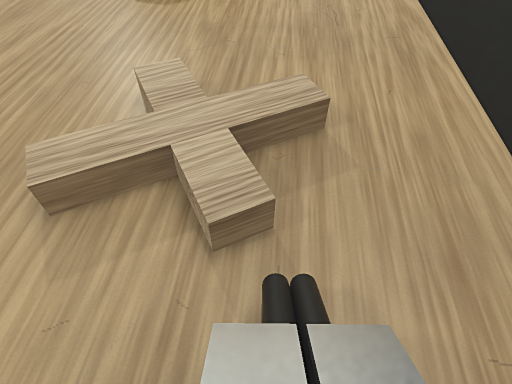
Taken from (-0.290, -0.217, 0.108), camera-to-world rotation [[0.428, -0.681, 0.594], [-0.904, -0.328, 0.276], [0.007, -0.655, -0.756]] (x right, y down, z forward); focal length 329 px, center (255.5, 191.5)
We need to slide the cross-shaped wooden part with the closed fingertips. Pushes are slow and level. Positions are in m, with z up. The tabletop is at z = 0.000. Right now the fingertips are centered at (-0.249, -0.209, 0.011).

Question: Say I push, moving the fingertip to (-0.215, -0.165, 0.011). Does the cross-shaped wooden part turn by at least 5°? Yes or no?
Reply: No

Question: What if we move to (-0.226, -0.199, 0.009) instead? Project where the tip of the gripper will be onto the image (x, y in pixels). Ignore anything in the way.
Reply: (285, 235)
